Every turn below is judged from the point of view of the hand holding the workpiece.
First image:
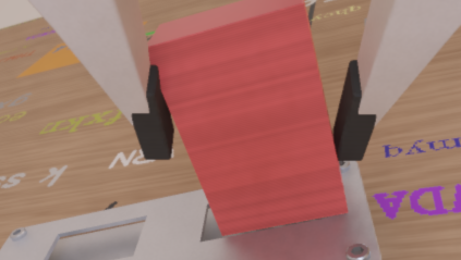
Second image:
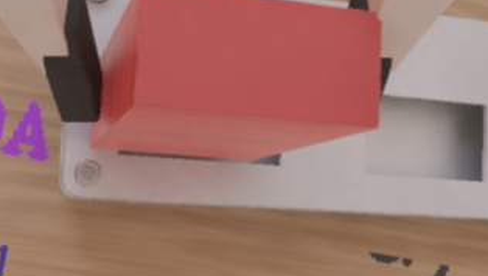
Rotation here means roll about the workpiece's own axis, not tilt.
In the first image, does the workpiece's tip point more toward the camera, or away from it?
away

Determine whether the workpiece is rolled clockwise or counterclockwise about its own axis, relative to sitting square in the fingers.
clockwise
